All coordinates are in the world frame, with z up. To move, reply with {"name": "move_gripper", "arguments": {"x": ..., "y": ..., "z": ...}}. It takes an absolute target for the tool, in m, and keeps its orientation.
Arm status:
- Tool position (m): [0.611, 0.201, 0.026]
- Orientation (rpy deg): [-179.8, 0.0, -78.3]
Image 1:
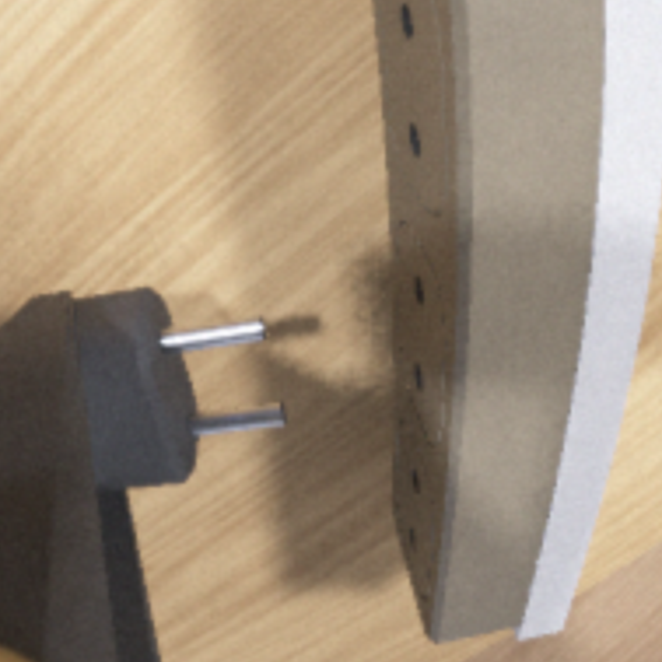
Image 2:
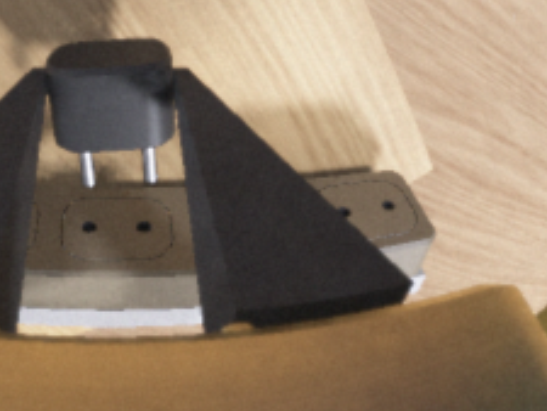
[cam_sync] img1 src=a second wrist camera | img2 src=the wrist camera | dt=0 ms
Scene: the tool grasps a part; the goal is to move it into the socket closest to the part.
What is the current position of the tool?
[0.611, 0.201, 0.026]

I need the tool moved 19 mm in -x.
{"name": "move_gripper", "arguments": {"x": 0.592, "y": 0.201, "z": 0.026}}

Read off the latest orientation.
[-179.8, 0.0, -78.3]
